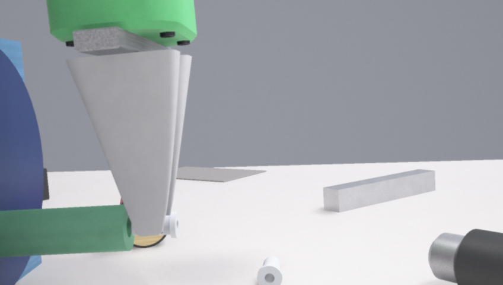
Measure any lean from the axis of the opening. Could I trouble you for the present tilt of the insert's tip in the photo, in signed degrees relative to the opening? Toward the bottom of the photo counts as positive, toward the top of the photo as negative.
-2.0°

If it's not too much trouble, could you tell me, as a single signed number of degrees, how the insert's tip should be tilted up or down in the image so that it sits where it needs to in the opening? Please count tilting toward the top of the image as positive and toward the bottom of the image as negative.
-2.0°

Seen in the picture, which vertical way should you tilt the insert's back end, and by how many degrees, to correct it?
Up, 2.0°
